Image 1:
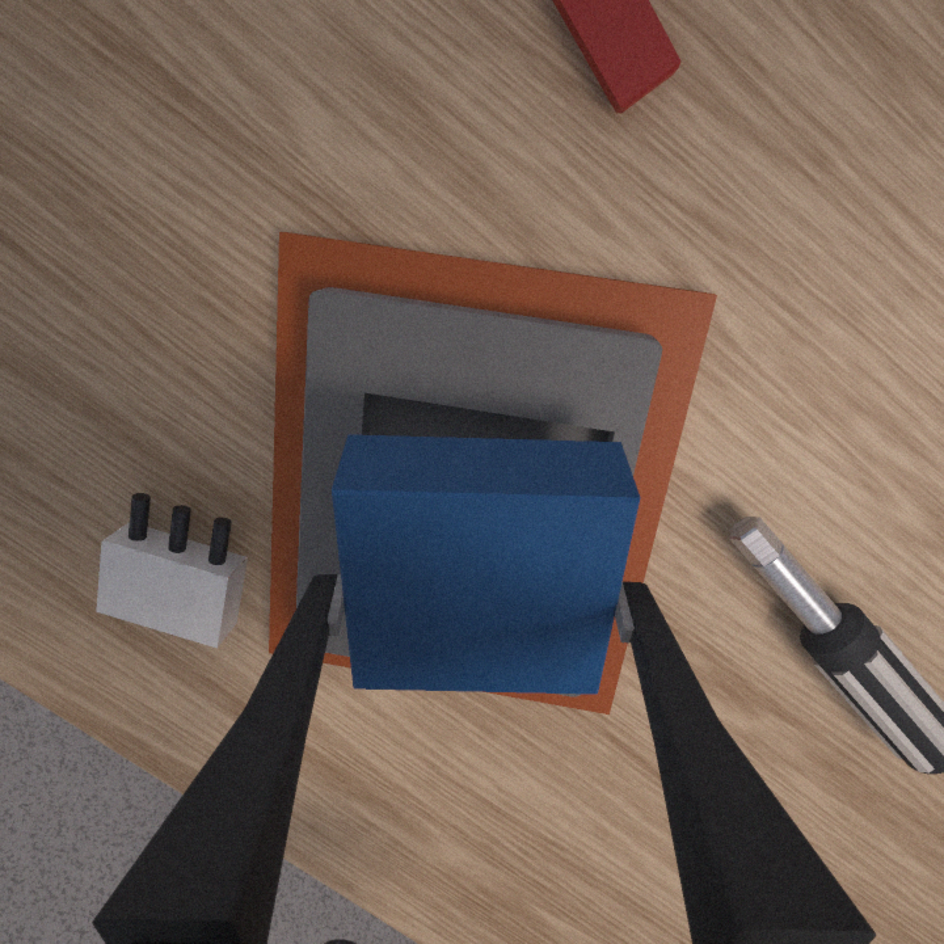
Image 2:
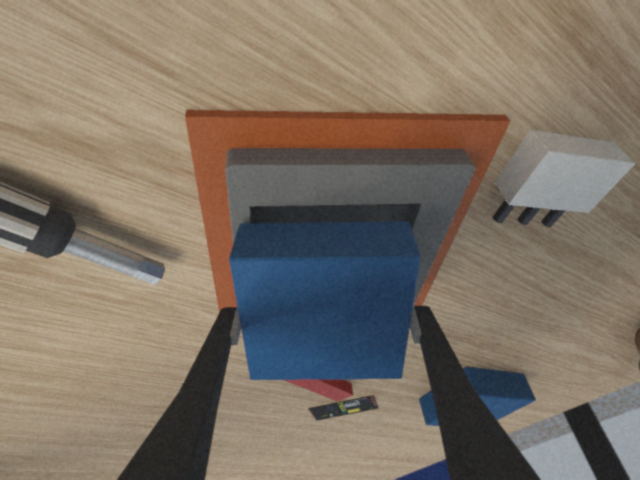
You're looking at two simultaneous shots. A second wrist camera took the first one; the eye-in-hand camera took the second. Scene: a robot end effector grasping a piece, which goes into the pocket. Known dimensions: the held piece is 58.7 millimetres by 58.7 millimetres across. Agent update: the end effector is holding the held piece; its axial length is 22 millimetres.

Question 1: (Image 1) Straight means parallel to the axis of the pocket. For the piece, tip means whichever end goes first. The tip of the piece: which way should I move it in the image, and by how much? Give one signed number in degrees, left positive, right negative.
-9°
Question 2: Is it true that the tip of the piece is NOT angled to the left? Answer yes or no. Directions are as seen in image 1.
no
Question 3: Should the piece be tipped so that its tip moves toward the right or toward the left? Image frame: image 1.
Its tip should move toward the right.
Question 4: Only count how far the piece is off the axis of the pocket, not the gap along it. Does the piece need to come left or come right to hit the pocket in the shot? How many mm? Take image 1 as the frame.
Left, 3 mm
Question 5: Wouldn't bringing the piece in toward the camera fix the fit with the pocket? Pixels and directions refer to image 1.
No
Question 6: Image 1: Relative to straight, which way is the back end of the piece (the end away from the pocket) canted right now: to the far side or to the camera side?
Far side
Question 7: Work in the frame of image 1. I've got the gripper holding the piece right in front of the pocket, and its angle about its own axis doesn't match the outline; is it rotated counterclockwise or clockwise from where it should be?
It's rotated 5° counterclockwise from where it should be.
